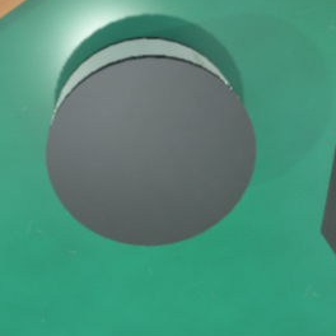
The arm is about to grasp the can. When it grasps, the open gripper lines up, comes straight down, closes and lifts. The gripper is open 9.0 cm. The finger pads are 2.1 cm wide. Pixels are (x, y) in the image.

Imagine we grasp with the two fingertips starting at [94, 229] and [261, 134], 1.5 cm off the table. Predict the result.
It's held firmly, and lifts cleanly.
